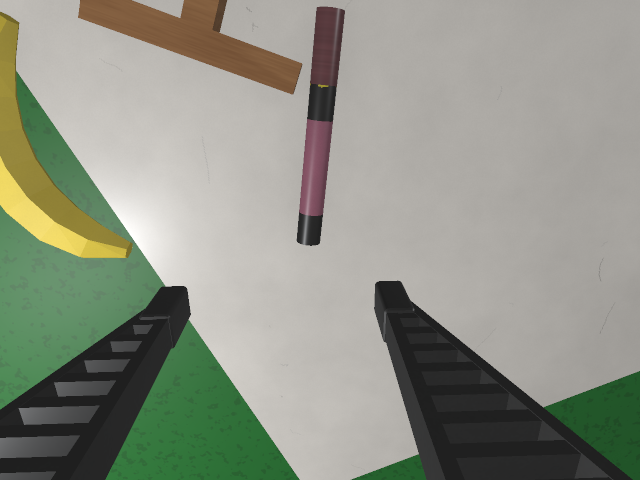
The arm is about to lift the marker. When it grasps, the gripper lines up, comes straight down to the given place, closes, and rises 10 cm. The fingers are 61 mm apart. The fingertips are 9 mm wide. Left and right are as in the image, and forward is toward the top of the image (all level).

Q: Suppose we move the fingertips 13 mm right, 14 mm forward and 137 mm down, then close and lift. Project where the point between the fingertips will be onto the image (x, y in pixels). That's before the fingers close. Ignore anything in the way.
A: [315, 173]

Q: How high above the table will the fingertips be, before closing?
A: 14 mm

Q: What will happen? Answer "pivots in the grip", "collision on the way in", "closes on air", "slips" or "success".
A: slips

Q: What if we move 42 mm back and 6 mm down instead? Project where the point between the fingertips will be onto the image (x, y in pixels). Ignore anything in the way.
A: [286, 391]

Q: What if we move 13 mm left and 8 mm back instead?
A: [245, 321]

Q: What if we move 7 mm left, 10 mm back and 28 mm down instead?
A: [270, 288]

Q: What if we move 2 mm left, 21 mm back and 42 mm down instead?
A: [283, 294]
